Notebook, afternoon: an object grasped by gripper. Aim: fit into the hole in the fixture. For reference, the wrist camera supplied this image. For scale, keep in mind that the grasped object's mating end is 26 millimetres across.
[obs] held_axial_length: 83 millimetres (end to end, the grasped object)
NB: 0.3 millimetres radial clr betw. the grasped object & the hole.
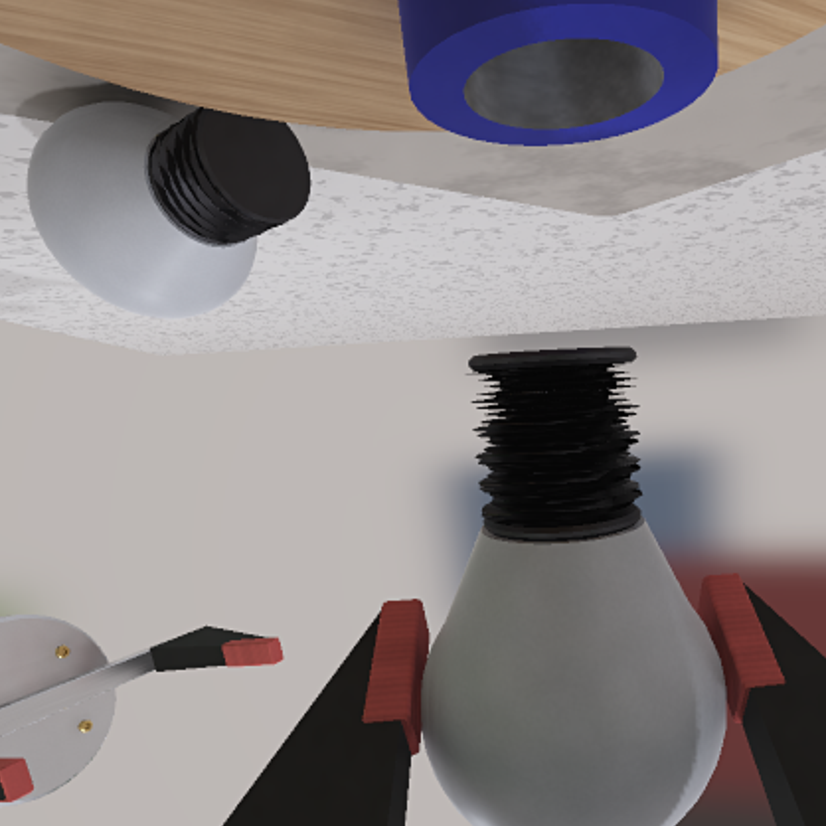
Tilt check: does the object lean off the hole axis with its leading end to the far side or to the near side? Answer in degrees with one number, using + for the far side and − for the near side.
-1
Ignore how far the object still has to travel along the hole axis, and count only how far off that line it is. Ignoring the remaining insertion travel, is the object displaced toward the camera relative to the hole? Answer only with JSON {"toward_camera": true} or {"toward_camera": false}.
{"toward_camera": false}
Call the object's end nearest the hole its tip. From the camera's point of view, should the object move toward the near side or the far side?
Toward the near side.
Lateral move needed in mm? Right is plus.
5 mm
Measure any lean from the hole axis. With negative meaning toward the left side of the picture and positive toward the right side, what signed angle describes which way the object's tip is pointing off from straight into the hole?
+2°
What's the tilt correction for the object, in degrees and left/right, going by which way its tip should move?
2° left
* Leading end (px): [552, 352]
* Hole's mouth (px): [563, 90]
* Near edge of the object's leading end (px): [549, 349]
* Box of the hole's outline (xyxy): [463, 38, 663, 129]
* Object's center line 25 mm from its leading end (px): [562, 516]
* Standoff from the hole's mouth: 33 mm
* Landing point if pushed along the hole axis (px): [529, 98]
